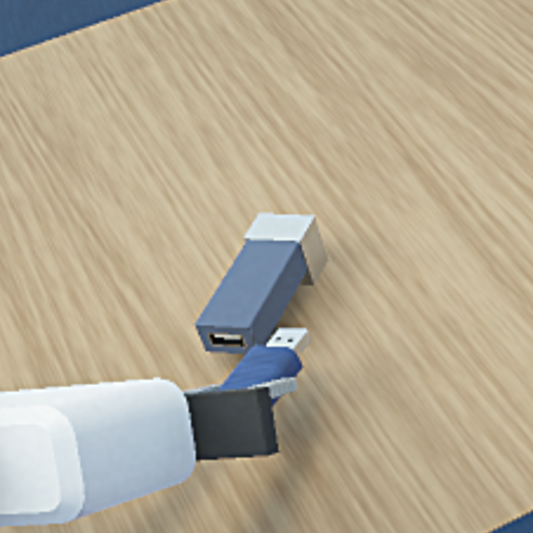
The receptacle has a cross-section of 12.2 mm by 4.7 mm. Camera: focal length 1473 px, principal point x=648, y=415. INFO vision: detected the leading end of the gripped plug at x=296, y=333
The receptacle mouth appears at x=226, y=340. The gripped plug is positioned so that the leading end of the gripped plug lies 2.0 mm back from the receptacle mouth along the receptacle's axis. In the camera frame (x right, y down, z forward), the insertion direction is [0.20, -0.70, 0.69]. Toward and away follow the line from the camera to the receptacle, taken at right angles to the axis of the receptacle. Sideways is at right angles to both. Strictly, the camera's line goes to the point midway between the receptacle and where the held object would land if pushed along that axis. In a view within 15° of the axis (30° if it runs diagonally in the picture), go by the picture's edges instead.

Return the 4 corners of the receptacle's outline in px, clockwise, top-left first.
x=208, y=333, x=241, y=336, x=245, y=346, x=212, y=344
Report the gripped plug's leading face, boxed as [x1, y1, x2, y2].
[279, 328, 313, 339]
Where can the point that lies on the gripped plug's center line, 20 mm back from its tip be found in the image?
x=265, y=373
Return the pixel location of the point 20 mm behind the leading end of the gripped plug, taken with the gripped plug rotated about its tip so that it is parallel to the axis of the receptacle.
x=273, y=374
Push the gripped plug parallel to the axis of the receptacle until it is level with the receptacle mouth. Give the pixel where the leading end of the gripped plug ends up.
x=298, y=329
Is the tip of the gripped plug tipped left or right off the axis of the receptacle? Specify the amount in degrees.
Right, 7°
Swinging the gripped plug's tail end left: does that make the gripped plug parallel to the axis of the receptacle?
No
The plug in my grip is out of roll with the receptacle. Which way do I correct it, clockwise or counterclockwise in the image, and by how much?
Clockwise, by 10°.
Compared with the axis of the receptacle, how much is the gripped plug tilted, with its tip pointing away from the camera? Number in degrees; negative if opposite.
-5
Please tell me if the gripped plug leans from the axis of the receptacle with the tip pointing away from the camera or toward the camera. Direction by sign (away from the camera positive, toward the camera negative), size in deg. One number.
-5
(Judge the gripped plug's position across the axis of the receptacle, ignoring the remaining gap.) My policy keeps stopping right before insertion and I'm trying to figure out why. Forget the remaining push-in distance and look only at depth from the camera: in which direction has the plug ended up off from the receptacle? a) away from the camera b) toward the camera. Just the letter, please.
b
